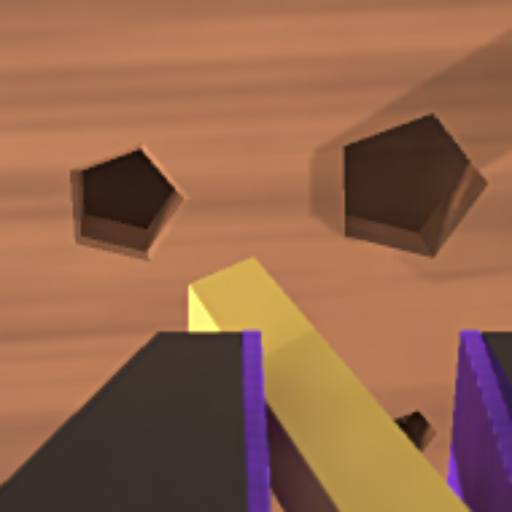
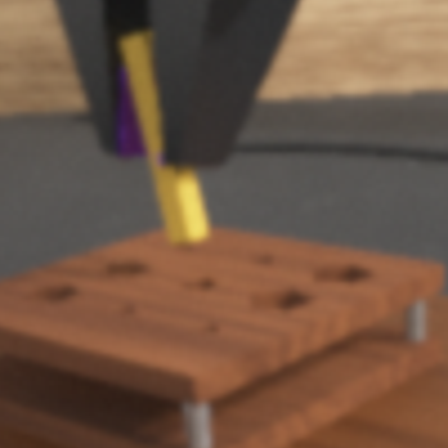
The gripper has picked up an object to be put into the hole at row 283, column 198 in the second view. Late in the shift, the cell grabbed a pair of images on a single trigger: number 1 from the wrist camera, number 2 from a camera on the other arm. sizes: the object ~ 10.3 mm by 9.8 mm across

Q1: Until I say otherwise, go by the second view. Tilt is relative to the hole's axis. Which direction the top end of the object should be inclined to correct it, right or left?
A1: It should be inclined to the right.
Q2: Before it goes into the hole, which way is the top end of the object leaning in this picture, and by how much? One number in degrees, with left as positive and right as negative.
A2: 9.5°
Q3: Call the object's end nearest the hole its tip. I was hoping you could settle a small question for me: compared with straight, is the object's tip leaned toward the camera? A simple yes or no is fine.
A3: Yes
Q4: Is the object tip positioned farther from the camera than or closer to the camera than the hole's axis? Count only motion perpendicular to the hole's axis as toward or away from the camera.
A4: farther
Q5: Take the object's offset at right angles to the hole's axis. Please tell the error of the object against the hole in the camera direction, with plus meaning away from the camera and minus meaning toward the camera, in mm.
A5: +12 mm
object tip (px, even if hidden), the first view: [233, 309]
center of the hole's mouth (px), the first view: [125, 204]
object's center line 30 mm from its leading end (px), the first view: [361, 486]
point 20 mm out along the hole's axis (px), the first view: [120, 289]
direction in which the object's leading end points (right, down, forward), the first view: [-0.28, -0.21, 0.94]
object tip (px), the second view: [188, 240]
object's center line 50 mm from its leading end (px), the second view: [142, 47]
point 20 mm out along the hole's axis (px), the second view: [192, 207]
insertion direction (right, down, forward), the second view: [0.04, 0.90, 0.44]
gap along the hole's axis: 9 mm
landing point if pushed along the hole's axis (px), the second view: [191, 271]
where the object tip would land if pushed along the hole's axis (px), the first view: [228, 272]
